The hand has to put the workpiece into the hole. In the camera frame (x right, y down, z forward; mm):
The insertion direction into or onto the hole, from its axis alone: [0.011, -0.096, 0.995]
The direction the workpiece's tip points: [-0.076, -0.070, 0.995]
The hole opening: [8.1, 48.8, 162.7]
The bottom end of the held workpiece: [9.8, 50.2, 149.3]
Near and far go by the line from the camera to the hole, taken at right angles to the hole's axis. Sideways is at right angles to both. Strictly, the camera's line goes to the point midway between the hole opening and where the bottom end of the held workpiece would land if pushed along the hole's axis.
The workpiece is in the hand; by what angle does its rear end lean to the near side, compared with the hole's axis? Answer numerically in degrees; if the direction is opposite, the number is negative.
1

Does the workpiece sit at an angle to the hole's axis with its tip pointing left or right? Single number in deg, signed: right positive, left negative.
-5

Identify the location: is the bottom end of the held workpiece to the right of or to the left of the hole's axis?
Right
